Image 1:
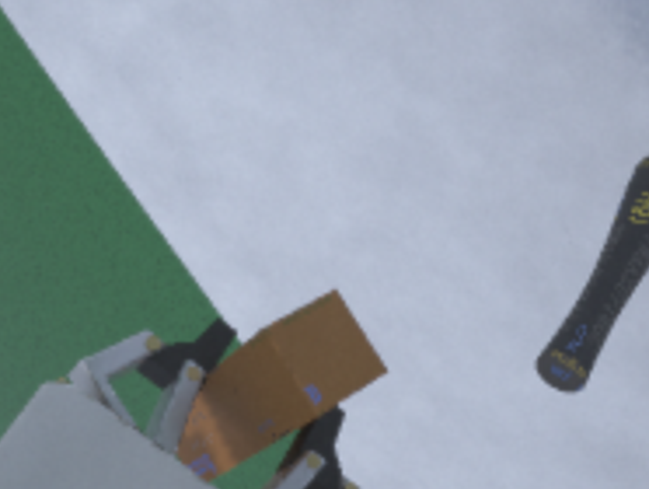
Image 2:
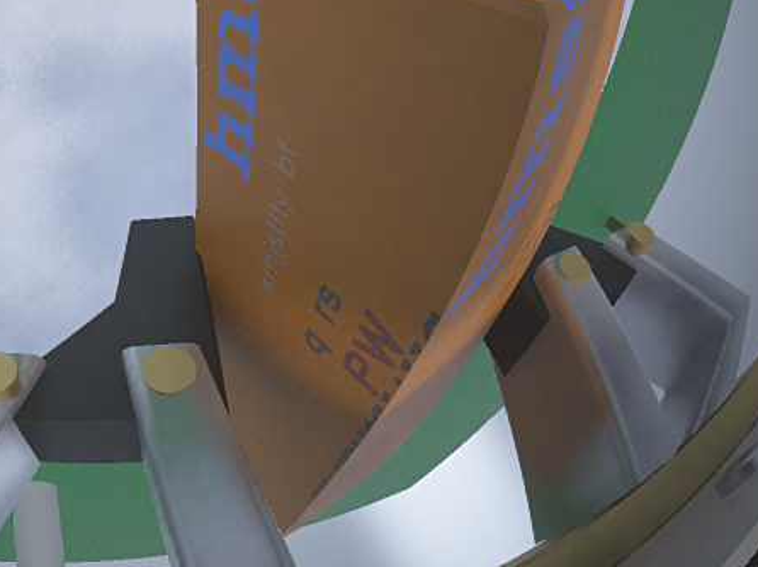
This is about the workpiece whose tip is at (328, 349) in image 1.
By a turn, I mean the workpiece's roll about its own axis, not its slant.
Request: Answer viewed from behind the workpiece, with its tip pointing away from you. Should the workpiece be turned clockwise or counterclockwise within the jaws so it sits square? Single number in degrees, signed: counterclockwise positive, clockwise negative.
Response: -25
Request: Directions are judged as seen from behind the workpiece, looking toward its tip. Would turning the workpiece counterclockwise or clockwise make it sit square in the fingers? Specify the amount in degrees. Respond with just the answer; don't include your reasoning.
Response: Clockwise, 25°
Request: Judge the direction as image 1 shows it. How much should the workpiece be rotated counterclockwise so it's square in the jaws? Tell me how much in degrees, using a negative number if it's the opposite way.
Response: 25
